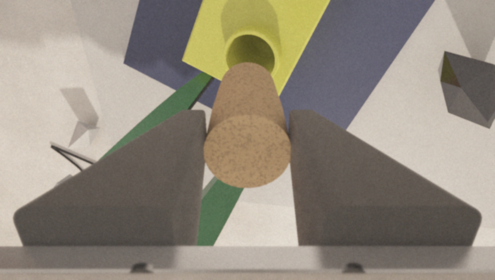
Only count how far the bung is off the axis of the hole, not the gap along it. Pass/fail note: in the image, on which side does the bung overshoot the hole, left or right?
Right
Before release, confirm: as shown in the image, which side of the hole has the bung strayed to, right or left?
Right
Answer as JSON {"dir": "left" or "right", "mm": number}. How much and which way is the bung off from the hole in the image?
{"dir": "right", "mm": 10.7}
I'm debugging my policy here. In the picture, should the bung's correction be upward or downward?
Downward
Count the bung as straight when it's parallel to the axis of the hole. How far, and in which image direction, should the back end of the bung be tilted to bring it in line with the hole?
15° to the left
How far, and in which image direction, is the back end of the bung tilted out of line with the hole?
15° to the right
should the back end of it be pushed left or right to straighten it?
left
